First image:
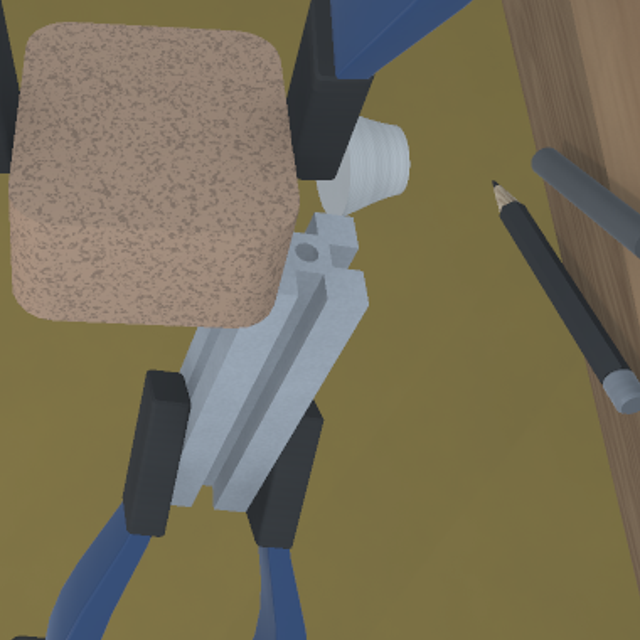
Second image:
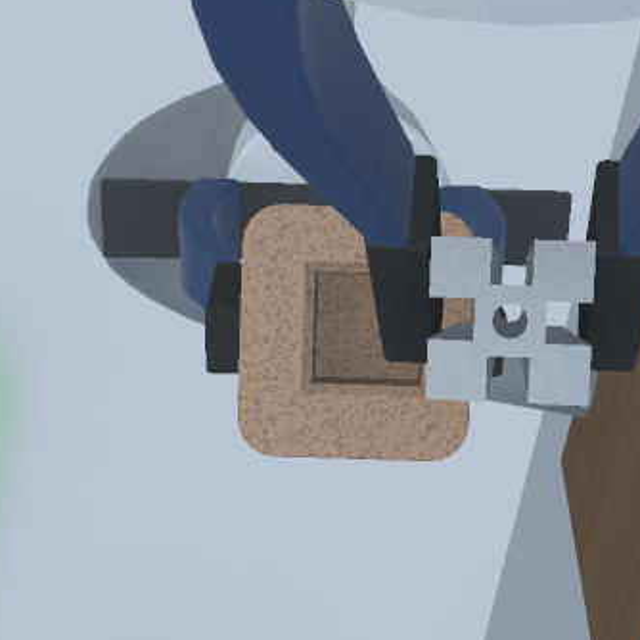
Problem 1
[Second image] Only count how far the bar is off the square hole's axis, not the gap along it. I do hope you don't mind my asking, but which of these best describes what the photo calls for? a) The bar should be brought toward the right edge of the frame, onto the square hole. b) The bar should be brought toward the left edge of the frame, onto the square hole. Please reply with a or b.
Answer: b
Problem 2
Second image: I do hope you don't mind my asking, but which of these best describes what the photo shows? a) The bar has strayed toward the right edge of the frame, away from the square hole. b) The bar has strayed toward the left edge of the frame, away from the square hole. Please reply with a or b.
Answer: a
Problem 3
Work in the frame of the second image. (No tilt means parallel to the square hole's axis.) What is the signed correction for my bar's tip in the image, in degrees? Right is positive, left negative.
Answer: -7.4°
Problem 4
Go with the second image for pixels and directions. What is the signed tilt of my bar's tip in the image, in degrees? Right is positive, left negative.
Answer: 7.4°
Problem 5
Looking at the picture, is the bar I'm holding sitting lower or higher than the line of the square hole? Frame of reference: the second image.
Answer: higher
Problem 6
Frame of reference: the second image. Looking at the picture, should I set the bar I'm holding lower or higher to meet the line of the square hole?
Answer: lower
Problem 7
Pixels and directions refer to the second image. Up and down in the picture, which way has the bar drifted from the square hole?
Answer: Up
